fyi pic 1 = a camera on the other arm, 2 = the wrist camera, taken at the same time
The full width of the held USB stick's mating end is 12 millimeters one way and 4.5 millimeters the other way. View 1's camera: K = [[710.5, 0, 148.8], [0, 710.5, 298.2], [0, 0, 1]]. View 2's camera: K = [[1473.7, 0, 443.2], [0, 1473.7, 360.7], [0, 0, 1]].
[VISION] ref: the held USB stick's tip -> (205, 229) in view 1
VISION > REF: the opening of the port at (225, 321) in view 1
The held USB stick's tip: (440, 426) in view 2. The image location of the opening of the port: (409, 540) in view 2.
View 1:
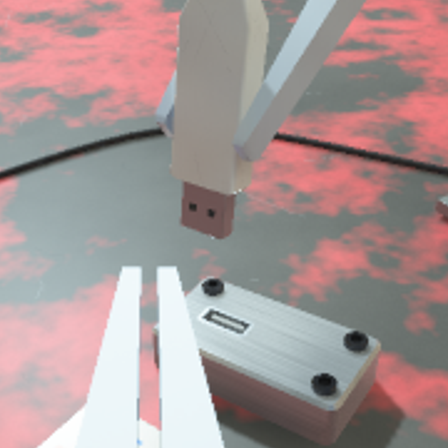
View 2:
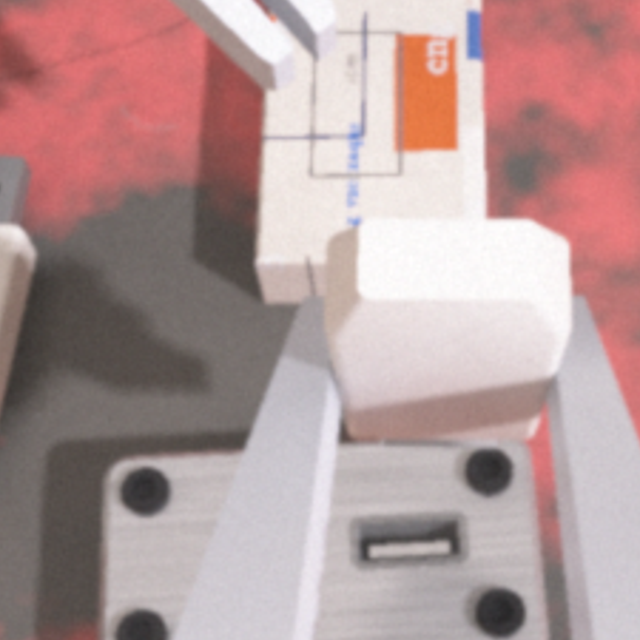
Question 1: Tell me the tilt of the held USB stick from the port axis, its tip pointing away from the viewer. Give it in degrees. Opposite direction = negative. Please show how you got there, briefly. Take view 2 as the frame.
If it were straight, the held USB stick would be seen about 22° from end-on
It's seen about 13° from end-on
Its upper end leans 22 - 13 = 9° toward the viewer, so its tip points away from the viewer
Answer: +9
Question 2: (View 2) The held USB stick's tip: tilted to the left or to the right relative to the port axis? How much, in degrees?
0°
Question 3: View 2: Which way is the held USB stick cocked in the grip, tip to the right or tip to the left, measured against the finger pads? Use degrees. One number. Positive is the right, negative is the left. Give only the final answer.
-1
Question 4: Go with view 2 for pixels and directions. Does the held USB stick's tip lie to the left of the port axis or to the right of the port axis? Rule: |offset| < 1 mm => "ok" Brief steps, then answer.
Tip at (440, 426), port at (409, 540)
Gap along the axis ≈ 28.6 mm
Pushed straight in, it lands at (441, 516)
Its miss has a component of 33.1 px to the right
Scale that way ≈ 8.33 px/mm
Offset = 33.1 / 8.33 = 4.0 mm
Answer: Right
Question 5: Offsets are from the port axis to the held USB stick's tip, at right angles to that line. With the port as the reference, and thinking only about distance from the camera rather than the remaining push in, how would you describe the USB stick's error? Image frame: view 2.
Further from the camera than the target
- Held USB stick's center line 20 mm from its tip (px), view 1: (212, 147)
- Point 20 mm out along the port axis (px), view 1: (226, 259)
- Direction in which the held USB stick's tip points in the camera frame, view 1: [-0.04, 0.86, 0.51]
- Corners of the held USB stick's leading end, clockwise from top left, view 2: (381, 404), (498, 405), (498, 447), (381, 447)
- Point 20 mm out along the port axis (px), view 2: (404, 482)
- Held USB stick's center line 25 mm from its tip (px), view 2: (443, 363)
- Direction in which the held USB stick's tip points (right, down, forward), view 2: [-0.01, 0.26, 0.97]
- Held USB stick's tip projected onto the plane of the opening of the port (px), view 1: (207, 322)
